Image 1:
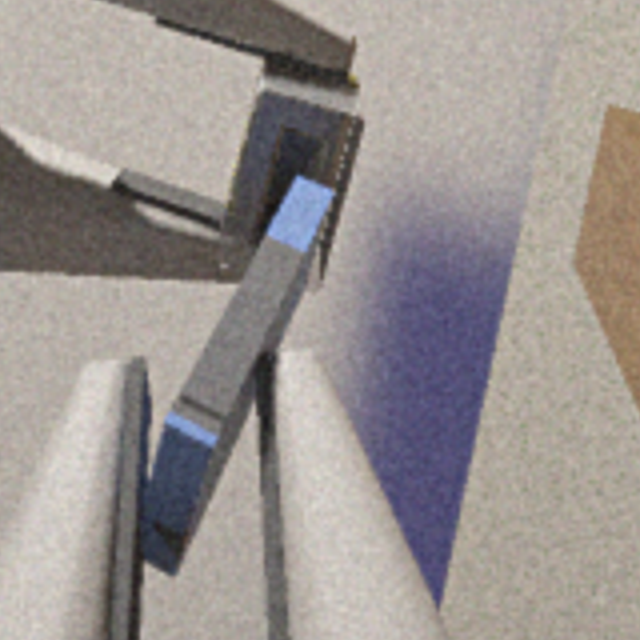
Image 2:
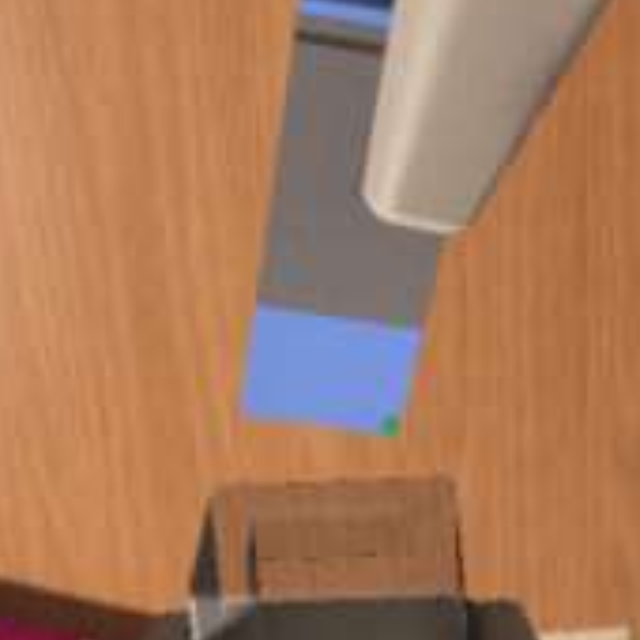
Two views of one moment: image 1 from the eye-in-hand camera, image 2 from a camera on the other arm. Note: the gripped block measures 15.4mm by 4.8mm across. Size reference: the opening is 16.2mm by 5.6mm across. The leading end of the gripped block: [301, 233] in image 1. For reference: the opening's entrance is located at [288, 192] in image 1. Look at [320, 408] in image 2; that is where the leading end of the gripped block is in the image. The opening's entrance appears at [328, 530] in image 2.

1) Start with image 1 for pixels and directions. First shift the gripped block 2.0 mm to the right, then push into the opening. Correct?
Not yet. That move goes the wrong way. Swing the gripped block's back end 14.5° to the right and 9.5° toward the viewer, pivoting on its leading end. Move the gripped block 2.0 mm to the left. Then slide it straight in.
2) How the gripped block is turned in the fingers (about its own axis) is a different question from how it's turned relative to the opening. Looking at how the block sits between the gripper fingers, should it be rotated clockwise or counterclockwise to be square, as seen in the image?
Counterclockwise
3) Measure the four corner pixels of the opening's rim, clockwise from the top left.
[284, 132], [322, 143], [293, 252], [255, 240]
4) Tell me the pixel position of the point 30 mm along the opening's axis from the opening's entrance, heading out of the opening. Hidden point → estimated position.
[283, 293]
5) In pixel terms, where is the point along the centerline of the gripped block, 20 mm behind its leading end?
[254, 329]
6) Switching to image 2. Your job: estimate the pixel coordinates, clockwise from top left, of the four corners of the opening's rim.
[252, 514], [408, 508], [409, 547], [245, 553]
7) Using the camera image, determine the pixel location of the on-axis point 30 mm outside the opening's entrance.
[309, 260]
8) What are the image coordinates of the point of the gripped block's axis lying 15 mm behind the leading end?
[342, 293]
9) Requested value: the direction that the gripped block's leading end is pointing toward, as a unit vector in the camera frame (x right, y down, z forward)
[-0.16, 0.87, 0.47]
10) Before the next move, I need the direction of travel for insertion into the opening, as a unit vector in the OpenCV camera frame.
[0.05, 0.96, 0.28]
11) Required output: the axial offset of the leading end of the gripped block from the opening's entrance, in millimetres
12.8
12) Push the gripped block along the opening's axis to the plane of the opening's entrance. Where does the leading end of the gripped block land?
[328, 516]
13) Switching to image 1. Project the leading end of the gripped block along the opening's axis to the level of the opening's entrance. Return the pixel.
[302, 195]
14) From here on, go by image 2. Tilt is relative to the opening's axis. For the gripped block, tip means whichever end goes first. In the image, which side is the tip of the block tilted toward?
Left
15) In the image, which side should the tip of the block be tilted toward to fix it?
Right
